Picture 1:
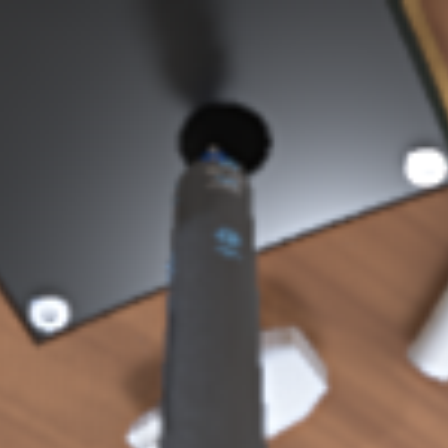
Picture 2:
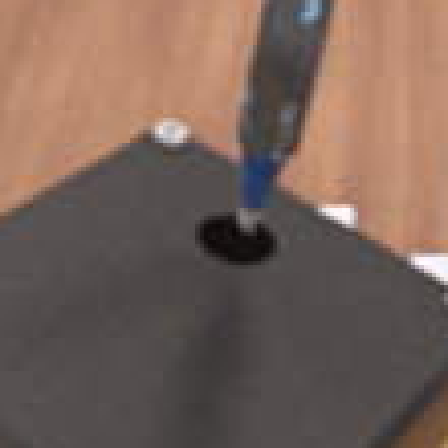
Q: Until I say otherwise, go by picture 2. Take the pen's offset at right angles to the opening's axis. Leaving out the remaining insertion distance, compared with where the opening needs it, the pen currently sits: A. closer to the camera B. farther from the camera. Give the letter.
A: A
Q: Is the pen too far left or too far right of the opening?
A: right
